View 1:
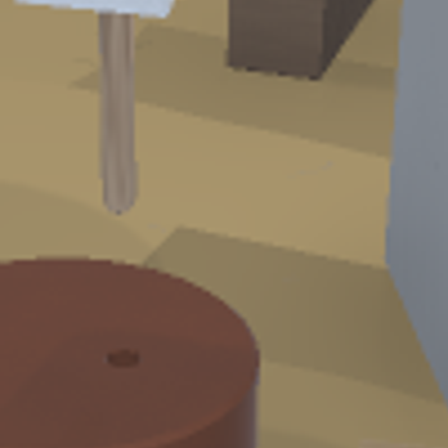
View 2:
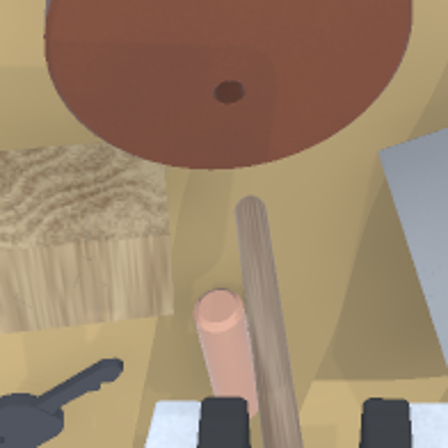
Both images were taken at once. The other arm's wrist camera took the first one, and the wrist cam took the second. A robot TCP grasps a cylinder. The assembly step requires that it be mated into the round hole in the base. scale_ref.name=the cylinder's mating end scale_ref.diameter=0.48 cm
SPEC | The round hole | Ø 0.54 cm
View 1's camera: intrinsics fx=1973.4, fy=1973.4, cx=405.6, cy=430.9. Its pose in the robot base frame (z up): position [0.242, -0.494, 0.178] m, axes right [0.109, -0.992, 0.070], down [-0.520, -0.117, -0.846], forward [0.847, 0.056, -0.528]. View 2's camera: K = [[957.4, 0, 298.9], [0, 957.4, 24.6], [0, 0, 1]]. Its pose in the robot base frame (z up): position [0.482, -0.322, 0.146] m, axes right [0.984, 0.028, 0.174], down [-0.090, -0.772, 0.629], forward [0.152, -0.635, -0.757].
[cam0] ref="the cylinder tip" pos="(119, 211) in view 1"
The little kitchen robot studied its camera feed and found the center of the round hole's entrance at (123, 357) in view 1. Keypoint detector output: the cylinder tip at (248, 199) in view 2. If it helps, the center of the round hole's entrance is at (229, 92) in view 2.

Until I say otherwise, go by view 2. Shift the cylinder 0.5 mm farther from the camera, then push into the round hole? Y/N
Yes. It's already straight, so go ahead.

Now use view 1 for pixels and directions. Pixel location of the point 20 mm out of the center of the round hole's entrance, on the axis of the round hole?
(122, 238)

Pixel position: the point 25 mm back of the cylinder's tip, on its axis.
(117, 48)

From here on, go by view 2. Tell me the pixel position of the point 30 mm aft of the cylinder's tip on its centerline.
(274, 382)

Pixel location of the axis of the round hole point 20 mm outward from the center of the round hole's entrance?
(244, 181)

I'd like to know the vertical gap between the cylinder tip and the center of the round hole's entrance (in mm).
24.1 mm

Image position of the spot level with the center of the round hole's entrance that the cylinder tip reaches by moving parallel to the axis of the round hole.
(229, 90)

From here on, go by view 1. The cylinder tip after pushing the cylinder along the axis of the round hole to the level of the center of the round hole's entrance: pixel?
(120, 357)

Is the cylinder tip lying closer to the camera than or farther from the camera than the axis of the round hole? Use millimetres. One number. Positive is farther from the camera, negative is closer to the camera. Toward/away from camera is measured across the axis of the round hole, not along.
+0.2

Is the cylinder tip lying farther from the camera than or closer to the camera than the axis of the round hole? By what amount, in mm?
Farther, 0.2 mm
